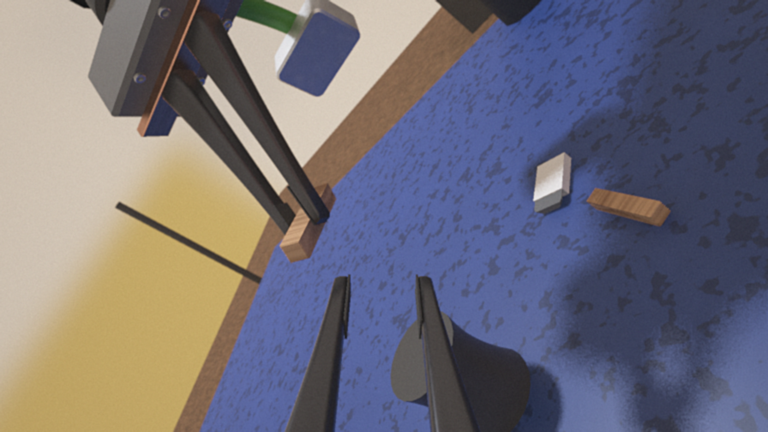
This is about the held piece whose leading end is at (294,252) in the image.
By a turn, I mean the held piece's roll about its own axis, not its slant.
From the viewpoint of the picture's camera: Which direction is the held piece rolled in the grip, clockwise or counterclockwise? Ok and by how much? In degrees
Clockwise, 31°
